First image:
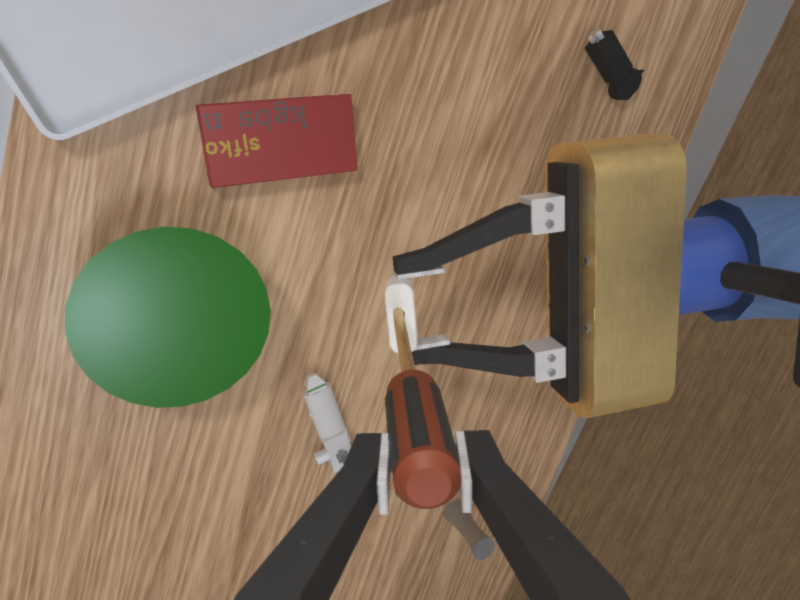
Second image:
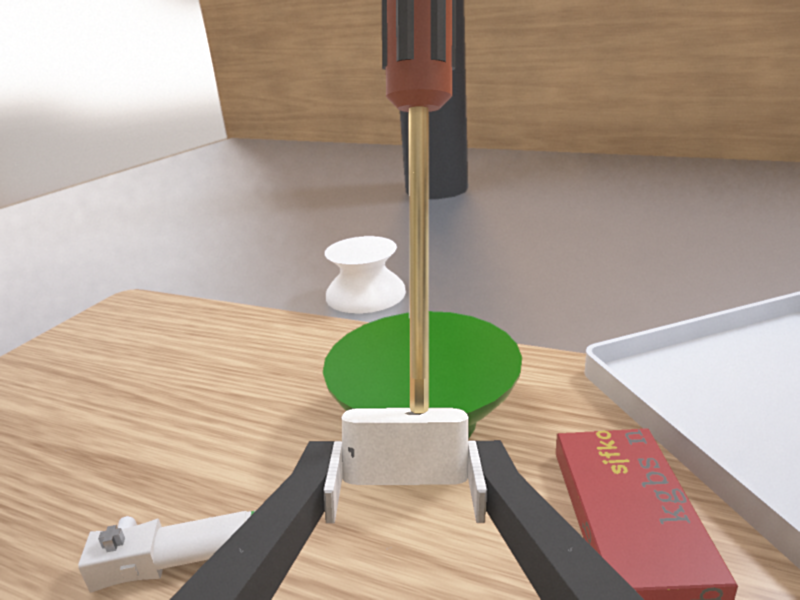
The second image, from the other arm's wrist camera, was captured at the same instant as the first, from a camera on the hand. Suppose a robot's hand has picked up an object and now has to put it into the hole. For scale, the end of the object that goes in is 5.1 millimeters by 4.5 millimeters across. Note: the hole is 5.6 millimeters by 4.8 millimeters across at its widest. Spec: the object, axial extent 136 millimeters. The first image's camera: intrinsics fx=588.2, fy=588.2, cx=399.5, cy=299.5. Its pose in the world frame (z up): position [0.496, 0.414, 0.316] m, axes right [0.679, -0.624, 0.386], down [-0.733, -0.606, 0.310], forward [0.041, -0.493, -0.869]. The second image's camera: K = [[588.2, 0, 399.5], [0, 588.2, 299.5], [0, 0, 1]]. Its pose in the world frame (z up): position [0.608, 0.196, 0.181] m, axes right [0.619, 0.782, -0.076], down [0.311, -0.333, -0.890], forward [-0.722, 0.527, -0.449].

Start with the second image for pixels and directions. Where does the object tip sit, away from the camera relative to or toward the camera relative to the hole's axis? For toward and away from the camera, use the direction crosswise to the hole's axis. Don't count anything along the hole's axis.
away

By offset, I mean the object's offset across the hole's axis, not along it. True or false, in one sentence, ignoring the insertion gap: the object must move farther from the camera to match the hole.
False, it must not move farther from the camera.

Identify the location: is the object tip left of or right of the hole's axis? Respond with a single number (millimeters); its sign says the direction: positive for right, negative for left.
1.5

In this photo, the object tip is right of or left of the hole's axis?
right
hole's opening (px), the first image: (399, 314)
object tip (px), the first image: (397, 311)
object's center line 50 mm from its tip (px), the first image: (404, 353)
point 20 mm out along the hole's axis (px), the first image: (398, 329)
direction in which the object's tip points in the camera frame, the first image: [-0.06, -0.30, 0.95]
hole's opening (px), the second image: (413, 413)
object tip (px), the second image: (419, 411)
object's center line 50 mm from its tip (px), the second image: (419, 231)
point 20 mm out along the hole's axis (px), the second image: (413, 341)
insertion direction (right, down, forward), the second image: [0.01, 1.00, 0.05]
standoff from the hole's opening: 0.3 mm
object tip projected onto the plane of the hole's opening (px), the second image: (419, 412)
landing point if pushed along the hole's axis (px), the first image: (397, 311)
